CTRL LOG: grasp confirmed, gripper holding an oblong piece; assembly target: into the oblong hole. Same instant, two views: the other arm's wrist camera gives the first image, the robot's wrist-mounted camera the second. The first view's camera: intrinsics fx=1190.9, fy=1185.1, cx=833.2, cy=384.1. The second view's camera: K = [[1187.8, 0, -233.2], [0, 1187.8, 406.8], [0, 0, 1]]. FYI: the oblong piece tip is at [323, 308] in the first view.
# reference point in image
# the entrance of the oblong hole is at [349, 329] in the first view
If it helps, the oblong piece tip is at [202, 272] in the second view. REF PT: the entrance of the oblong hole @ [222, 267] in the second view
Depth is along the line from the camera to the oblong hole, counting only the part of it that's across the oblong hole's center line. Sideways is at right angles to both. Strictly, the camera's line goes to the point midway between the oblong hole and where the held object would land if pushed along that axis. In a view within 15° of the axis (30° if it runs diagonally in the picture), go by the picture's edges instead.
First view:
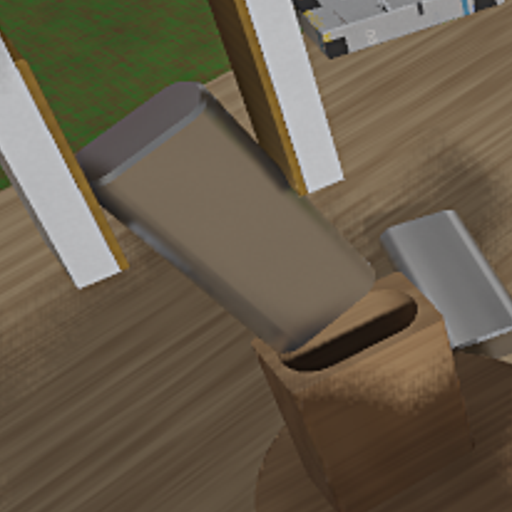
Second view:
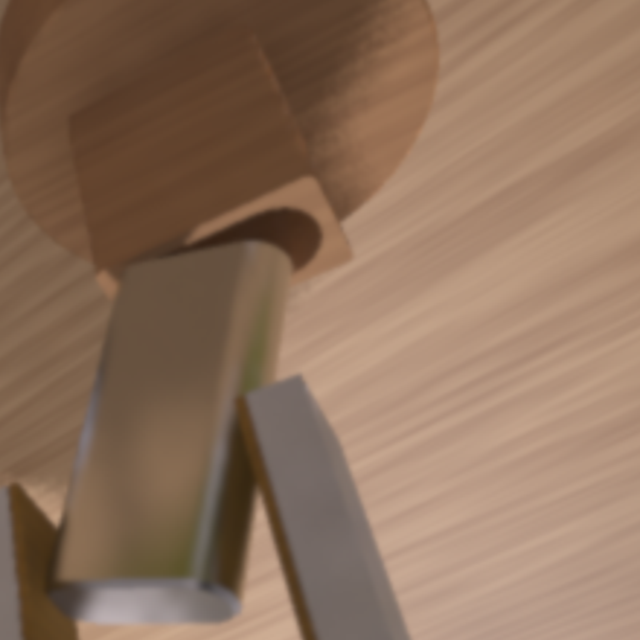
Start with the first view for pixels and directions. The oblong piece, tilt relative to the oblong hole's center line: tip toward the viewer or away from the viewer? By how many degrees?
6° away

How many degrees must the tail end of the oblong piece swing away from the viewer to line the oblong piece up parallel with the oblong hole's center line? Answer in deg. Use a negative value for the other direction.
6

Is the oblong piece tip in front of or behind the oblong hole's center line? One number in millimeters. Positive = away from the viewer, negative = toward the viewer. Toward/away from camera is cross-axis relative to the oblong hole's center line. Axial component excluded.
3.3

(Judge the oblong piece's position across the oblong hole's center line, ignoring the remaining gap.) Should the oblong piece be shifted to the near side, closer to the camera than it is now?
Yes

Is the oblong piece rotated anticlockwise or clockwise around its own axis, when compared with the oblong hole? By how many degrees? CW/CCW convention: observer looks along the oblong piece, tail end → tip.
0°

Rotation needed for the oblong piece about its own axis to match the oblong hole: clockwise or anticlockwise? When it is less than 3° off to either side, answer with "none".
none

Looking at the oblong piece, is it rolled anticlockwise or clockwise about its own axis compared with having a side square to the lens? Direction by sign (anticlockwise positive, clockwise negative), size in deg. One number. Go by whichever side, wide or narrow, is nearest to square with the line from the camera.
-4

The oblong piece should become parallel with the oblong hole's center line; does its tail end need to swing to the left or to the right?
right

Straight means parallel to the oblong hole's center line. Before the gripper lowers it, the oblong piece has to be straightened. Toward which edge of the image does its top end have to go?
Right
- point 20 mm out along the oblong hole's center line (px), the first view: [322, 250]
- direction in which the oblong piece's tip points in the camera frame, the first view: [0.17, 0.46, 0.87]
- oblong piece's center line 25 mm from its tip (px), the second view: [173, 421]
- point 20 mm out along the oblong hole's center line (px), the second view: [253, 367]
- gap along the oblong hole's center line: 3.8 mm
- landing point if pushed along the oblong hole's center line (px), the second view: [197, 255]
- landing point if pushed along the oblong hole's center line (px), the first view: [328, 322]

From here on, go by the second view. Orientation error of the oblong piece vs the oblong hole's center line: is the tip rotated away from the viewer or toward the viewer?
toward

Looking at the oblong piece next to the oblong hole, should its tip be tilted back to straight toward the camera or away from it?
Its tip should be tilted back away from the camera.

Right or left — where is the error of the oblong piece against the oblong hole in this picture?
Left

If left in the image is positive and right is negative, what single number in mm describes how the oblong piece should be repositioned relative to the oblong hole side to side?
-2.7 mm
